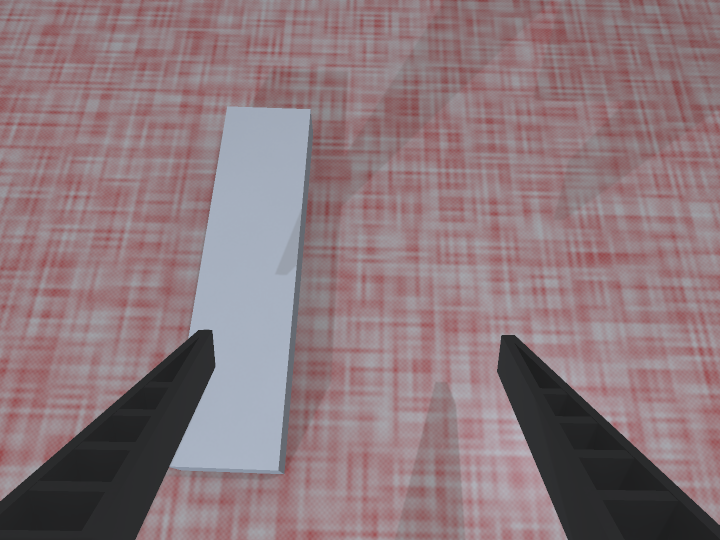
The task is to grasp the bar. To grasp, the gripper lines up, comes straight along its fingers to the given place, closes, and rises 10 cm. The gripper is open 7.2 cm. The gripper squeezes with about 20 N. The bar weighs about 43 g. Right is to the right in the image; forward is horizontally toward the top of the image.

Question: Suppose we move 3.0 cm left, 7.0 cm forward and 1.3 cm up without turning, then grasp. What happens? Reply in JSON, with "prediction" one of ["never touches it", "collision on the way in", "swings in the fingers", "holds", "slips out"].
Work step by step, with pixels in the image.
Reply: Open fingertips: (123, 96) and (378, 101)
Their height above the table: 4.6 cm
Way in: clear.
Between the pads: nothing. They close 4.0 cm to the side of it.
Answer: {"prediction": "never touches it"}
